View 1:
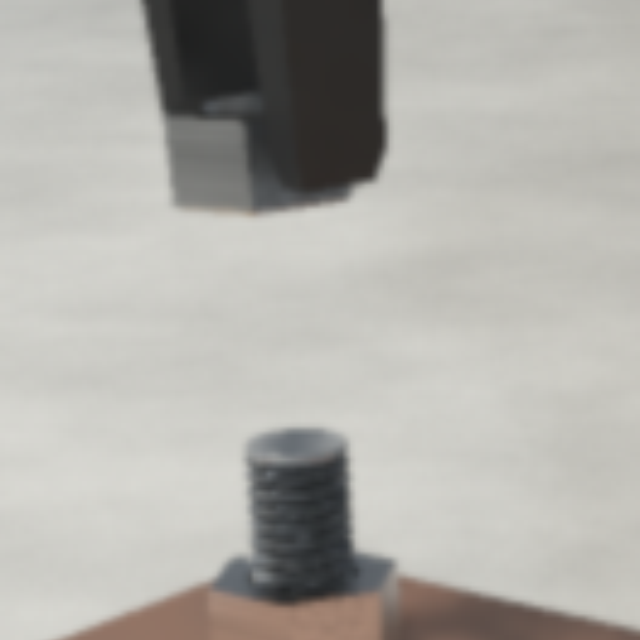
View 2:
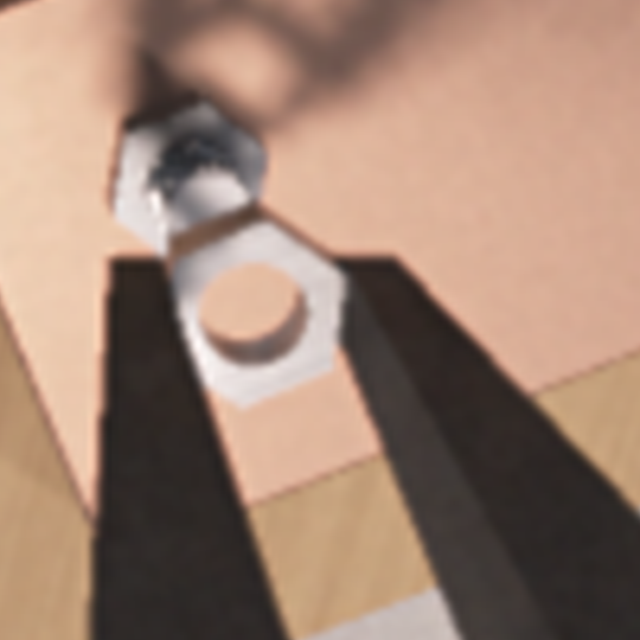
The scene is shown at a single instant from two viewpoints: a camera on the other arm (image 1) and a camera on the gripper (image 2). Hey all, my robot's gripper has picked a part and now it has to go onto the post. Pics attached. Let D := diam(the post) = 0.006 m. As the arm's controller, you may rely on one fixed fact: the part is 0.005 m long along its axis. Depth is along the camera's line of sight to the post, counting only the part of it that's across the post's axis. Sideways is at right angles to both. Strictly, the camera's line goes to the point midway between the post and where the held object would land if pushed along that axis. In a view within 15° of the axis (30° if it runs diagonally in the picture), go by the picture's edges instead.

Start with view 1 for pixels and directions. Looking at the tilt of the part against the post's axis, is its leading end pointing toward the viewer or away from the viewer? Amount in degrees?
toward, 2°

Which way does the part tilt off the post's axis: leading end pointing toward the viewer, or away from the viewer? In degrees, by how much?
toward, 2°

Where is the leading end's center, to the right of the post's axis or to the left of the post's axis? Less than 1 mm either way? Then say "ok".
ok

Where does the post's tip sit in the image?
(296, 441)

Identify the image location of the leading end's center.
(271, 195)

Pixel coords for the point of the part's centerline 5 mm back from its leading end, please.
(261, 104)

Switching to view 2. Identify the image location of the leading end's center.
(242, 287)

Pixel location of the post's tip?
(210, 216)

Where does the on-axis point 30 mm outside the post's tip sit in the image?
(296, 363)

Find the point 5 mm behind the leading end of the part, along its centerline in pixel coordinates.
(253, 315)

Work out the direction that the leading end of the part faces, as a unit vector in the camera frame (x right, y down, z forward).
[0.00, -0.23, 0.97]

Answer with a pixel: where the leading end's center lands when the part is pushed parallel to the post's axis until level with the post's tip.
(207, 224)

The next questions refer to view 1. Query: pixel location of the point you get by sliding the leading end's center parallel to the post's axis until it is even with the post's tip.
(285, 442)

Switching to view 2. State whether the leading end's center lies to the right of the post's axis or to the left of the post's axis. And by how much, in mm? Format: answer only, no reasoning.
left, 0.4 mm

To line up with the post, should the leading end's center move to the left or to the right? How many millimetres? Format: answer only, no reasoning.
right, 0.4 mm

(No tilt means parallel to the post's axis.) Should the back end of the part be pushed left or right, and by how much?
Right, 3°
